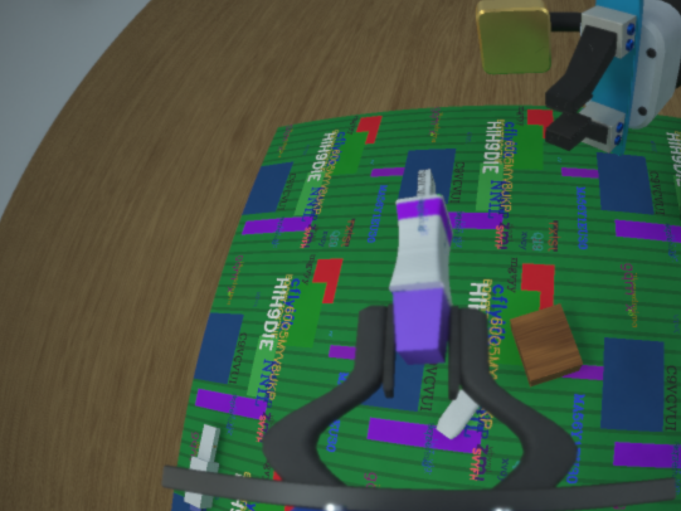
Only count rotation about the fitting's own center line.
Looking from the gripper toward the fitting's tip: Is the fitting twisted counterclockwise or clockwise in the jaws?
counterclockwise
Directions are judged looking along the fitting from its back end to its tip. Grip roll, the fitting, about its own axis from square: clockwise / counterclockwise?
counterclockwise
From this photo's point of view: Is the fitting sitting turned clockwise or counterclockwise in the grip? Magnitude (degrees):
14° counterclockwise
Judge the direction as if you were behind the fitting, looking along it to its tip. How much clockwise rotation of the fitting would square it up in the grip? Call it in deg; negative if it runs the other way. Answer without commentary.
14
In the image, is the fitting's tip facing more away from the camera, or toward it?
away
